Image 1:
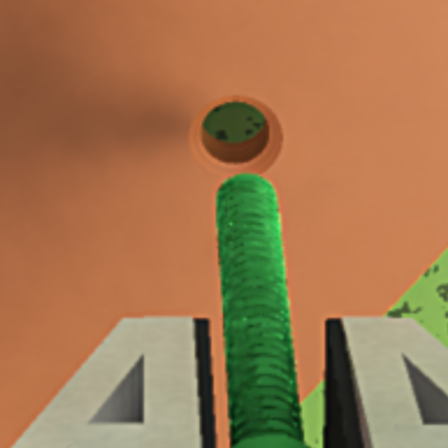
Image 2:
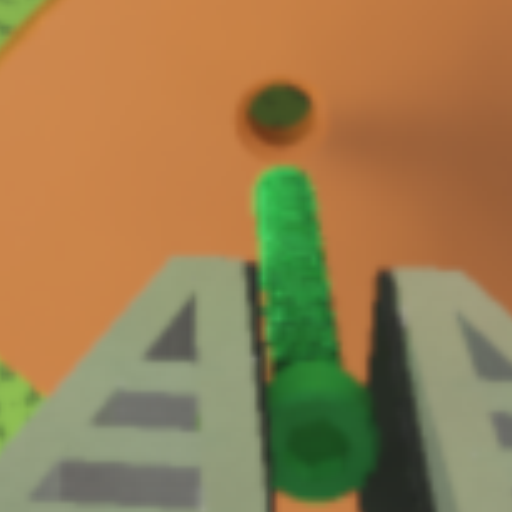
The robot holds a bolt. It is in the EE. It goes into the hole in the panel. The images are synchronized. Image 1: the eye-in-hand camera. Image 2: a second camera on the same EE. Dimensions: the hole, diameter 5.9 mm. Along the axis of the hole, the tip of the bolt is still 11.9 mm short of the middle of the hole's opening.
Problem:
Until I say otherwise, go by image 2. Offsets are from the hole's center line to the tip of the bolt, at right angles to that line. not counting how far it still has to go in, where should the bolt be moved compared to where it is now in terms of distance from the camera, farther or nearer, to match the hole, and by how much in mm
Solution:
nearer, 0.8 mm
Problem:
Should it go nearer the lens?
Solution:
Yes
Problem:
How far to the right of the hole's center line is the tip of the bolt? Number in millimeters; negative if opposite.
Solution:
-0.5
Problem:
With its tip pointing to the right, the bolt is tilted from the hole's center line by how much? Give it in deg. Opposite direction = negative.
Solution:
0
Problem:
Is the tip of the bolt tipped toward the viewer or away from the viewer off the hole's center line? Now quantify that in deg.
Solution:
Away, 2°
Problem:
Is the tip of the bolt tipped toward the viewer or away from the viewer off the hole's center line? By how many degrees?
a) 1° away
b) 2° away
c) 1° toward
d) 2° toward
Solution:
b
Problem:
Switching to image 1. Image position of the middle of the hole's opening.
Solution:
(235, 138)
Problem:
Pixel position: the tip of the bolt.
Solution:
(246, 198)
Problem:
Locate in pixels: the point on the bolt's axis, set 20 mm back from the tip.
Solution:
(258, 348)
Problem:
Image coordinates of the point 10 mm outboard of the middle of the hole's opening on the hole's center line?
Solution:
(240, 196)
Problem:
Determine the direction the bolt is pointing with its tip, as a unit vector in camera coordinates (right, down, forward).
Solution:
[0.02, -0.34, 0.94]
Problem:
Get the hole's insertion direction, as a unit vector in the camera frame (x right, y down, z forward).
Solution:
[0.01, -0.30, 0.95]
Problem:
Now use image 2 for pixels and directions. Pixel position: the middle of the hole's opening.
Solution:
(282, 120)
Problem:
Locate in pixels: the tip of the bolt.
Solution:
(284, 192)
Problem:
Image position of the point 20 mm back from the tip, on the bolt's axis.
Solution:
(299, 309)
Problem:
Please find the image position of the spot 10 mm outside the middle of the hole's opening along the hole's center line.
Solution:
(288, 172)
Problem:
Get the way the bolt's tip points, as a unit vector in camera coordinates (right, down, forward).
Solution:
[0.01, -0.19, 0.98]
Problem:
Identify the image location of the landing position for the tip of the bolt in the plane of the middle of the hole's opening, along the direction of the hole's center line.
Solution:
(277, 129)
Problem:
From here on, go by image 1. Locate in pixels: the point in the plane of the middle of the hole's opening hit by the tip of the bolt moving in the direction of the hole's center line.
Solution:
(239, 129)
